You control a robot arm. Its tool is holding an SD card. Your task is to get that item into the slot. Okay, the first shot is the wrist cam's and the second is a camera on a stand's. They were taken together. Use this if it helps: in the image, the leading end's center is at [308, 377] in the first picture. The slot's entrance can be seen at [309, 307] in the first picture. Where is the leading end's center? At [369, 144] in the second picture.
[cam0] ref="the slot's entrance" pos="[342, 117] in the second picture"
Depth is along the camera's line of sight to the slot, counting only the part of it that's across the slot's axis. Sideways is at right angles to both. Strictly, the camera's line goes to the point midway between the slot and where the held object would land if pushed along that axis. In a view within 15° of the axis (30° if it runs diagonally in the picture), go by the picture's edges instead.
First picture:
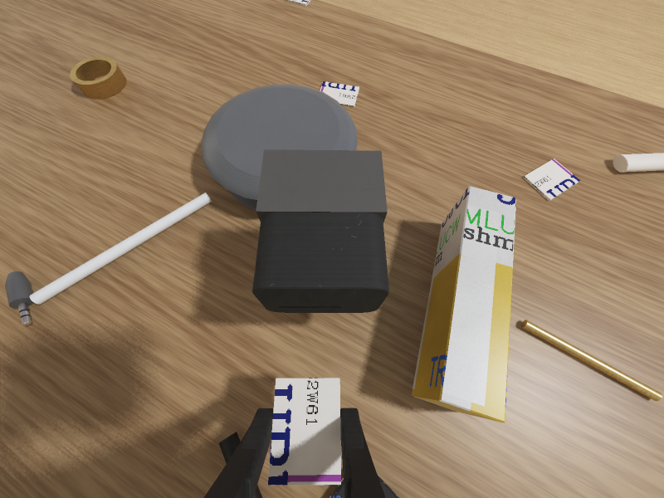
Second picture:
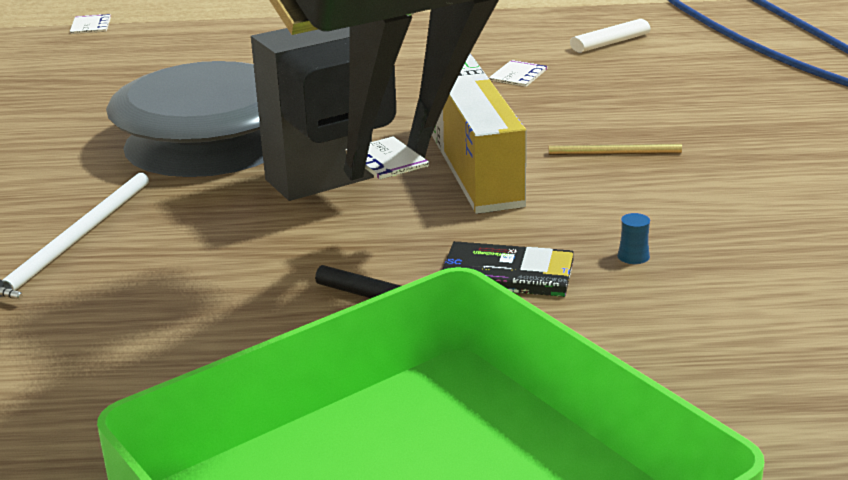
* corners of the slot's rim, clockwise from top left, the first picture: [278, 306], [340, 306], [340, 308], [279, 308]
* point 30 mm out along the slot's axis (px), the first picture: [306, 390]
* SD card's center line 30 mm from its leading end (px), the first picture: [305, 476]
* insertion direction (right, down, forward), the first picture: [0.00, -0.91, 0.42]
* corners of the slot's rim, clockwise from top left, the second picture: [318, 120], [366, 108], [366, 114], [318, 126]
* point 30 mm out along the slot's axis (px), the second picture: [373, 140]
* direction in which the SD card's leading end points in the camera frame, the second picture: [-0.50, -0.41, 0.76]
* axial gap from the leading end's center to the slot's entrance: 25.8 mm
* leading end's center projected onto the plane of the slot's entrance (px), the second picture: [343, 125]
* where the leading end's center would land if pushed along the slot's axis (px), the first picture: [310, 309]
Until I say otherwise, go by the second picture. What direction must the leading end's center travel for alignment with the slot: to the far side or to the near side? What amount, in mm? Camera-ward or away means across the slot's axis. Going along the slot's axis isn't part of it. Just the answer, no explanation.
near side, 2.8 mm
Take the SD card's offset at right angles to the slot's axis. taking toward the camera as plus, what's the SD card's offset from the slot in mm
-2.8 mm
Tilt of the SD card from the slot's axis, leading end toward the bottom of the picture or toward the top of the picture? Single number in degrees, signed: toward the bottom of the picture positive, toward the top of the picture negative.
0.0
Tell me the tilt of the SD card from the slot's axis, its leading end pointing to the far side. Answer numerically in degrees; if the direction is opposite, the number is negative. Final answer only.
0.0
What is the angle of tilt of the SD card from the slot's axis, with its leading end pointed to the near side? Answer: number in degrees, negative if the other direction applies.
0.0
